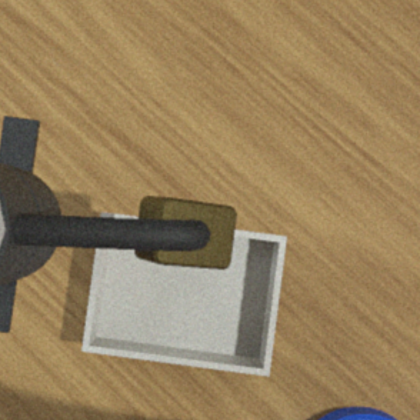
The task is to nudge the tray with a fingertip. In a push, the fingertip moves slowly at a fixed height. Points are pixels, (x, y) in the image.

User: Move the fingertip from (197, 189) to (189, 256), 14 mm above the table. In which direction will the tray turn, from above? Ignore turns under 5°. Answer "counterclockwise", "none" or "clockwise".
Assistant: none
